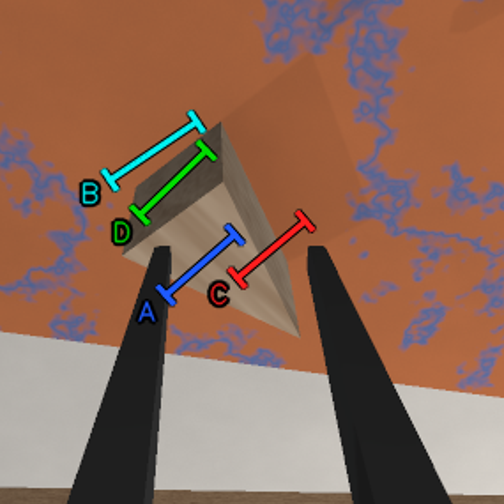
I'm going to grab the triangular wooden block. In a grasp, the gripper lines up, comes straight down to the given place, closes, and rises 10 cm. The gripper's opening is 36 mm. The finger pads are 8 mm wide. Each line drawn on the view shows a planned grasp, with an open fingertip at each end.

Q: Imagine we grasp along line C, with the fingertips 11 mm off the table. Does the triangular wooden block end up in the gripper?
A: Yes
